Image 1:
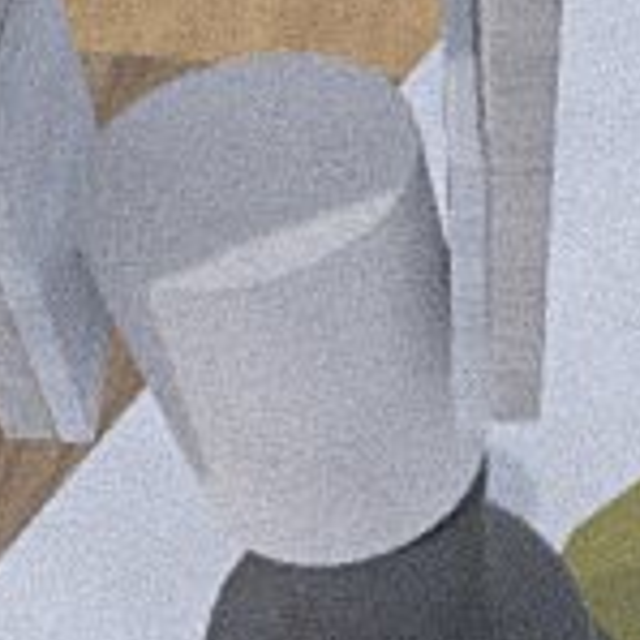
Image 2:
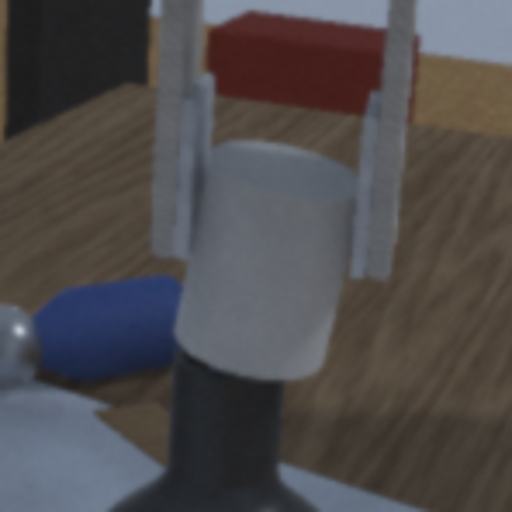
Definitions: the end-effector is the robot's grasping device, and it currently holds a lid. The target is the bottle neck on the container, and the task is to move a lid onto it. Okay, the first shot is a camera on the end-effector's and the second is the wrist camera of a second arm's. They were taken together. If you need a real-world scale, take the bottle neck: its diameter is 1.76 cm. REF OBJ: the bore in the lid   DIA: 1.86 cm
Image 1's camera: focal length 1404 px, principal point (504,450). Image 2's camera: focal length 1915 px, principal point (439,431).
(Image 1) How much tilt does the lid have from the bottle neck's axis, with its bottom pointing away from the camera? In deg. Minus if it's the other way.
-4
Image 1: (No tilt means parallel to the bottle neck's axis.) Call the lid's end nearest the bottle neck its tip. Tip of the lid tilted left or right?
Right
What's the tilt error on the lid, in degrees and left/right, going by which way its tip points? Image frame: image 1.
8° right
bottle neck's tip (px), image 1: (380,463)
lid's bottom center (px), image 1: (343,447)
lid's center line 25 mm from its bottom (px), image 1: (259,210)
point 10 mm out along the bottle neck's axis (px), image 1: (372,385)
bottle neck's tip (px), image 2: (230,356)
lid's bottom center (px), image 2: (249,346)
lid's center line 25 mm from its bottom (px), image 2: (283,195)
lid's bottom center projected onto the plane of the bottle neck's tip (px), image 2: (248,359)
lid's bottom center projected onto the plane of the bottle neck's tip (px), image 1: (345,461)
